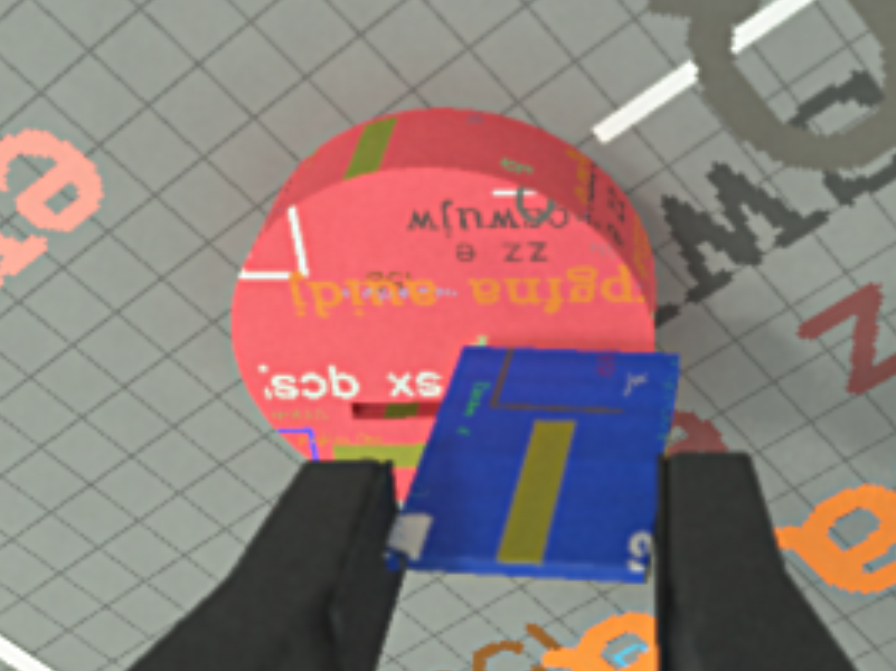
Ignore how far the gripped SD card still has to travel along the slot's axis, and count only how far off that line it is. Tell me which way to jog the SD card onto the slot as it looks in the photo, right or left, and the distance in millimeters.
Left, 11.9 millimeters
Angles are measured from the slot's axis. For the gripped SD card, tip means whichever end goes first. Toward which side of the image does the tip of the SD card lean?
Right
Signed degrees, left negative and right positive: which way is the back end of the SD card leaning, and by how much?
-6°
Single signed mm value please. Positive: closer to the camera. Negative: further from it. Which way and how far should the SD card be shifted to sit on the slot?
-14.3
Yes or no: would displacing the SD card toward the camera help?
No
